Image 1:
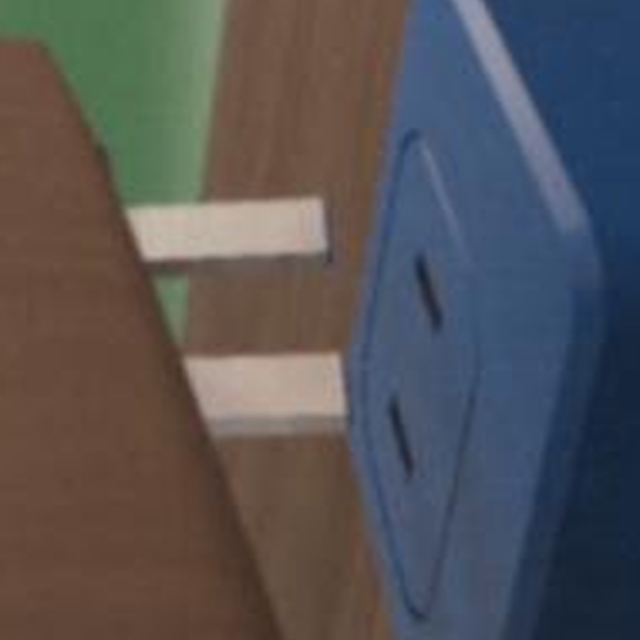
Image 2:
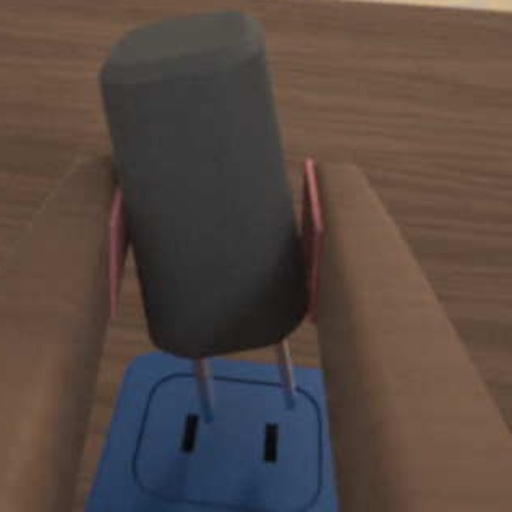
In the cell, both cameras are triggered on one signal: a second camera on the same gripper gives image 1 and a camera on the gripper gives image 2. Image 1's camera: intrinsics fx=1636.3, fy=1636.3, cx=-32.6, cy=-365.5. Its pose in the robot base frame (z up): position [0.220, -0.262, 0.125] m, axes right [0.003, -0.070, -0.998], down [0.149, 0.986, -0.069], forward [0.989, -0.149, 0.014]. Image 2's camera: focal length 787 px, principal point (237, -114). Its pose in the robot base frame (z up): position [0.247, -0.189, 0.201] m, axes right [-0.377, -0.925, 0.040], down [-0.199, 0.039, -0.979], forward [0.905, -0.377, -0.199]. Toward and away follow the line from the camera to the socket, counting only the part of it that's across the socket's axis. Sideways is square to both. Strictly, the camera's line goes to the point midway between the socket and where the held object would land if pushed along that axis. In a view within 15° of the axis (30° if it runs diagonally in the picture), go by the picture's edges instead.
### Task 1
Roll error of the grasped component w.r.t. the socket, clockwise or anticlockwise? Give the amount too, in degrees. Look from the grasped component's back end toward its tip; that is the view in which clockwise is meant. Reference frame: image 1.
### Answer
6 degrees anticlockwise
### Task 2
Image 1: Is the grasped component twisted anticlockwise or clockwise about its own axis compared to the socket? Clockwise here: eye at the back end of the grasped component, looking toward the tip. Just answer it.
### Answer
Anticlockwise
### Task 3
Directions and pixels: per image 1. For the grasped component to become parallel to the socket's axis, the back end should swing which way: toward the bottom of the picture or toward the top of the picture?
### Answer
Up
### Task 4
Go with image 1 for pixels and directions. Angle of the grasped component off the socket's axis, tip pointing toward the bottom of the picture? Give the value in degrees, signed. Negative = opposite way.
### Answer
-6
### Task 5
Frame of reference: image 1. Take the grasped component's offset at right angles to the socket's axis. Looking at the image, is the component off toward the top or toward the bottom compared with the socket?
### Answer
It's off toward the top of the image.
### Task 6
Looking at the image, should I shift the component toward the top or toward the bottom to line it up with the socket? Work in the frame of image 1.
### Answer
Shift it toward the bottom of the image.
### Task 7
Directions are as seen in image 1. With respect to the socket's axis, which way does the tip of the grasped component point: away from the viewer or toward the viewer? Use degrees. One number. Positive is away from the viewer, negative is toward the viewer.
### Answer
-13
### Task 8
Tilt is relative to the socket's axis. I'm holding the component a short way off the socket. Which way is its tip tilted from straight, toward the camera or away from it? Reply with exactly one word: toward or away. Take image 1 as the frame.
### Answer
toward
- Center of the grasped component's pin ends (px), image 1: (340, 313)
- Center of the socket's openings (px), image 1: (414, 366)
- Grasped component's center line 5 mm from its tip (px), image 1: (268, 316)
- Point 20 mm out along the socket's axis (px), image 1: (129, 345)
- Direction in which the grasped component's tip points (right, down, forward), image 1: [0.98, -0.11, -0.18]
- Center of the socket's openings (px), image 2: (230, 437)
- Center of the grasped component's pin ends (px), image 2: (250, 403)
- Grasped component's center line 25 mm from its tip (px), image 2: (221, 251)
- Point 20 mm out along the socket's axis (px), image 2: (235, 326)
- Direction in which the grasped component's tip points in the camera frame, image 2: [0.18, 0.98, 0.08]
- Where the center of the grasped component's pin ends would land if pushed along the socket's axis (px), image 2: (248, 431)
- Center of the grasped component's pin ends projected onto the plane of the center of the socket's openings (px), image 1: (415, 319)
